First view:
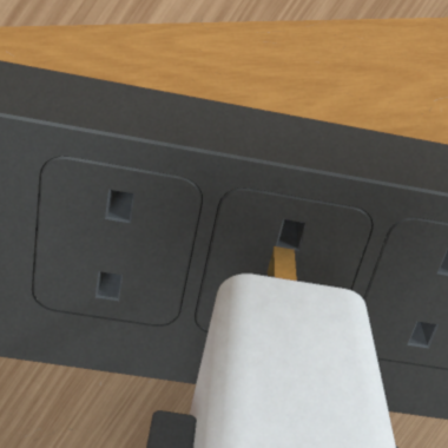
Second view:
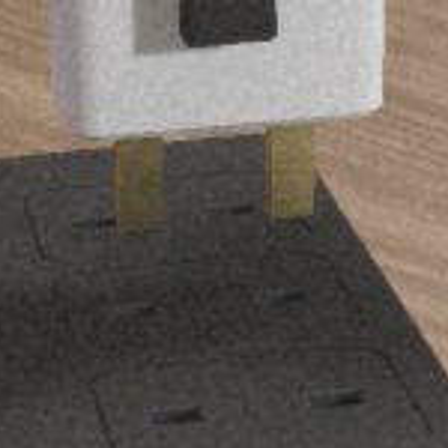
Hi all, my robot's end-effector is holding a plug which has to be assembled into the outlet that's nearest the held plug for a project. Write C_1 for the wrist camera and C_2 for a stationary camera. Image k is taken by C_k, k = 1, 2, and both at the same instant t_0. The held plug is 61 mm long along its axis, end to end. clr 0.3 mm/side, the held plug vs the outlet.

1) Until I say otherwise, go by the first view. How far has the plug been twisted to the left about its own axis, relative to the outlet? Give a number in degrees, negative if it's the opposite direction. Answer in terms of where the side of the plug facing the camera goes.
0
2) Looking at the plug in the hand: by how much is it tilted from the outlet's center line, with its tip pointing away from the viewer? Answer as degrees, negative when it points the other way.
0
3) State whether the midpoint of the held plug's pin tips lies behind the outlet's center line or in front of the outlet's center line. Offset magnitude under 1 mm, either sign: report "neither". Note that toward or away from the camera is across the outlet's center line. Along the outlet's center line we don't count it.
In front
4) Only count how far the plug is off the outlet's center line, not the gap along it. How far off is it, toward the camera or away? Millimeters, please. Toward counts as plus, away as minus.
+2.8 mm
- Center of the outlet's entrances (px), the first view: [280, 274]
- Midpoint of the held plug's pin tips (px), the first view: [268, 301]
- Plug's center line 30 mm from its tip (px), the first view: [271, 435]
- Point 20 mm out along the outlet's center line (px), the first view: [283, 345]
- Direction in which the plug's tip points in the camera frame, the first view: [-0.02, -0.42, 0.91]
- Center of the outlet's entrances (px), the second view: [205, 303]
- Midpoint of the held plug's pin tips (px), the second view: [214, 222]
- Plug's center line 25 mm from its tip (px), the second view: [213, 53]
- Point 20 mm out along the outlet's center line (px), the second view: [203, 172]
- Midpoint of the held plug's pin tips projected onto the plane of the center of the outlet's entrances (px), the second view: [215, 293]
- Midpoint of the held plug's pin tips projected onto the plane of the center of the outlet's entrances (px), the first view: [268, 264]
